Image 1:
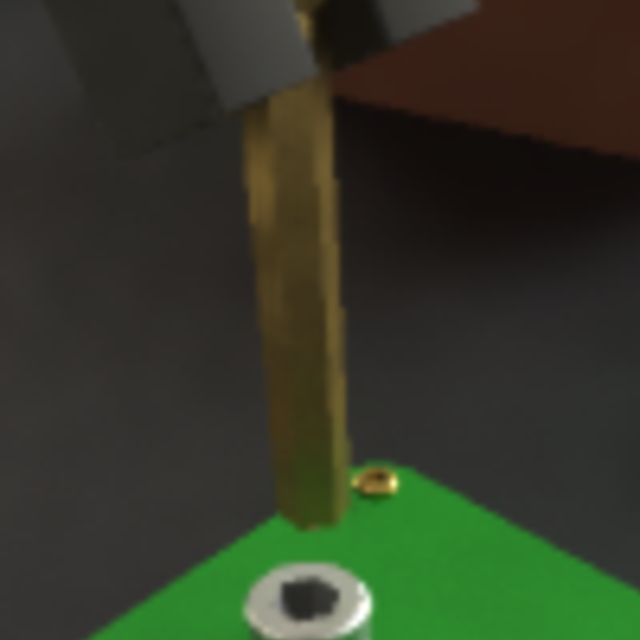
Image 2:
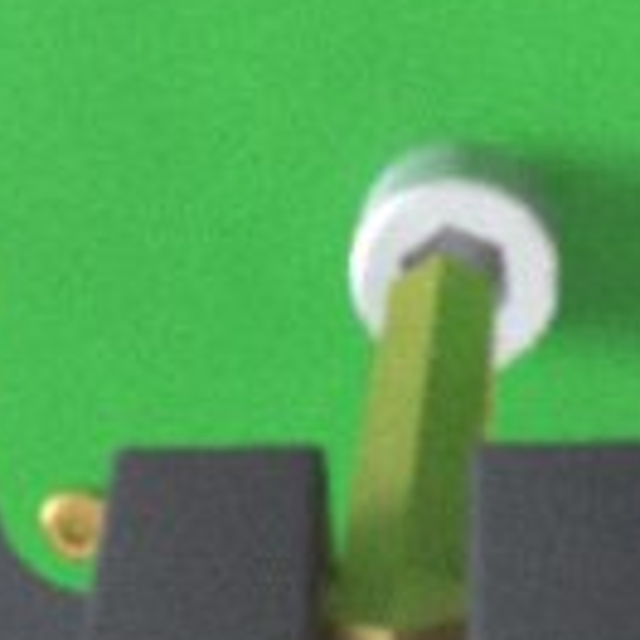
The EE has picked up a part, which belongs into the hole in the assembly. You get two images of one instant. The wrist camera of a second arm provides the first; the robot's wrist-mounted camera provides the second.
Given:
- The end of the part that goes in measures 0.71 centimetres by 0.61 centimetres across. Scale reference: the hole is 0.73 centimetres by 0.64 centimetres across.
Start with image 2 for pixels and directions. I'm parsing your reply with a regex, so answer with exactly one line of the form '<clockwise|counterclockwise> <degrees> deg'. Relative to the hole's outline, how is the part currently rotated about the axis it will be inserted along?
clockwise 6 deg
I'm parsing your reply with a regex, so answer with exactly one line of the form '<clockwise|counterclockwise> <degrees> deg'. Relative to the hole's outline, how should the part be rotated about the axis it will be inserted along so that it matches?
counterclockwise 6 deg
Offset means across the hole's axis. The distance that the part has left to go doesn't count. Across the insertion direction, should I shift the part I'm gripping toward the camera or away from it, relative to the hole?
I should shift it away from the camera.
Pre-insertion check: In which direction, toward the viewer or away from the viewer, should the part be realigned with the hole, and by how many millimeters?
Away from the viewer, 2 mm
